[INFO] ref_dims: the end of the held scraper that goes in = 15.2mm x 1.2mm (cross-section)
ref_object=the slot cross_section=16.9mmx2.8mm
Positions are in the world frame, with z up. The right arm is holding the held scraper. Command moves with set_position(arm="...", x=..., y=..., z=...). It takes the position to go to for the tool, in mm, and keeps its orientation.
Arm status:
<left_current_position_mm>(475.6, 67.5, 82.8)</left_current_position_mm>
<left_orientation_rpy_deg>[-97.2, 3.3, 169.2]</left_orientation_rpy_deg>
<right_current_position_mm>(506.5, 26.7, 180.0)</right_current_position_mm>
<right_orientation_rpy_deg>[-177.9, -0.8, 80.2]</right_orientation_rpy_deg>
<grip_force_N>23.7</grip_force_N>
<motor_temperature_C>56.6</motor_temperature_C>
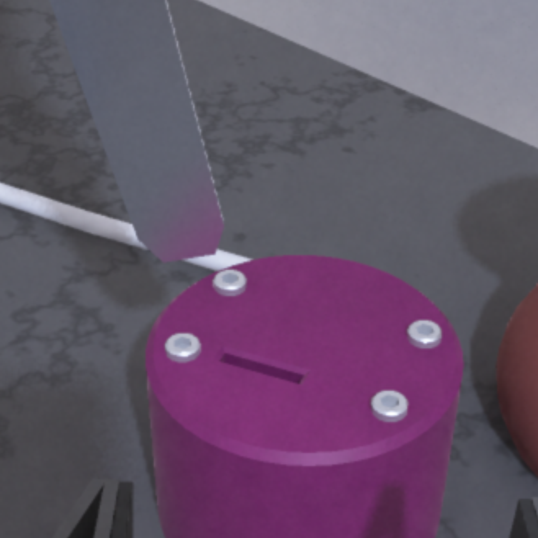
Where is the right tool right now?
(506.5, 26.7, 180.0)

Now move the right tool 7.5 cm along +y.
set_position(arm="right", x=506.5, y=101.7, z=180.0)

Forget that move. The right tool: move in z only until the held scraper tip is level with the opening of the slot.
set_position(arm="right", x=506.5, y=26.7, z=154.3)
